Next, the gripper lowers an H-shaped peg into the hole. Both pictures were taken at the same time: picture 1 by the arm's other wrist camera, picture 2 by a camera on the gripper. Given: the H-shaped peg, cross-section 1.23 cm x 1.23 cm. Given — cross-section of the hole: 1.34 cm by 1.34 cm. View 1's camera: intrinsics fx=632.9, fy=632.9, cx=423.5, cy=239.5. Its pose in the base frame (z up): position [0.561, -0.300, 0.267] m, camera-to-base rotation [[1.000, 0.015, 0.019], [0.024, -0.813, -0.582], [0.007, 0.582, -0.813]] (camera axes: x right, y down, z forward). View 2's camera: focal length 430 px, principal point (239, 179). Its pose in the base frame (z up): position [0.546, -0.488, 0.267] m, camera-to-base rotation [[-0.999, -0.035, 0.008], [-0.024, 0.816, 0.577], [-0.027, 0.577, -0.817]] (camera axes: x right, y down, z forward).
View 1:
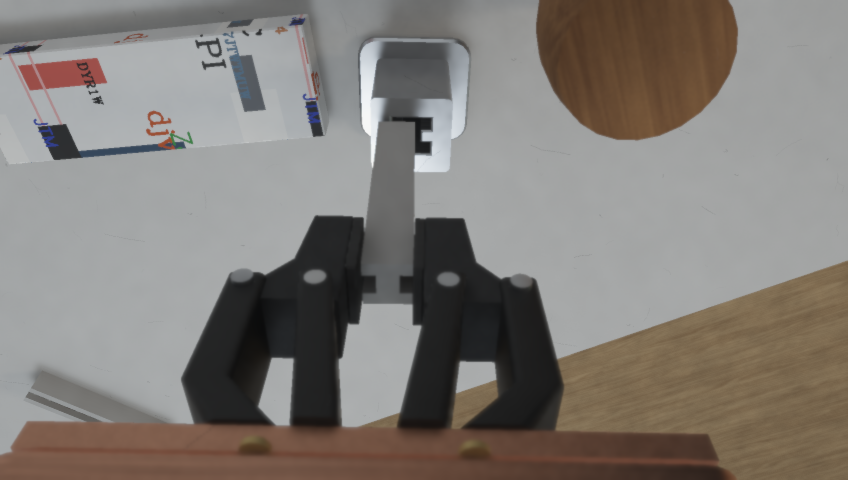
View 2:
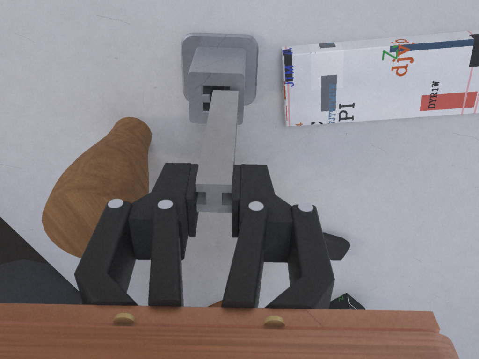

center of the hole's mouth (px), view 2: (216, 99)
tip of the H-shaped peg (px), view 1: (396, 138)
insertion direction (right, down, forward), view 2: [0.03, -0.58, 0.82]
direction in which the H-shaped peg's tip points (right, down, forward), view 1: [-0.01, -0.58, 0.81]
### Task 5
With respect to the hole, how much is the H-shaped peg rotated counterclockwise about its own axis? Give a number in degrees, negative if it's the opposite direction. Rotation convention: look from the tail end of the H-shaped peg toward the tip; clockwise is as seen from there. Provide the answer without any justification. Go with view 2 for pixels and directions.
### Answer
0.4
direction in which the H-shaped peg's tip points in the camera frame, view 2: [0.03, -0.58, 0.82]
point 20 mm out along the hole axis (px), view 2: (213, 118)
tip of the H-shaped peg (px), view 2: (225, 102)
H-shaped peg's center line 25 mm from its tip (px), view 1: (394, 175)
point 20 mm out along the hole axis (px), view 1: (410, 164)
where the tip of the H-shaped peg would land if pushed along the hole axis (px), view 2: (226, 100)
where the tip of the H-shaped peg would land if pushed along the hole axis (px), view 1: (397, 135)
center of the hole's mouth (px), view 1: (411, 136)
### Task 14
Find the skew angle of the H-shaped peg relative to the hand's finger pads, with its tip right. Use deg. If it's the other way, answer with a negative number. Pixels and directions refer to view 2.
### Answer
1.0
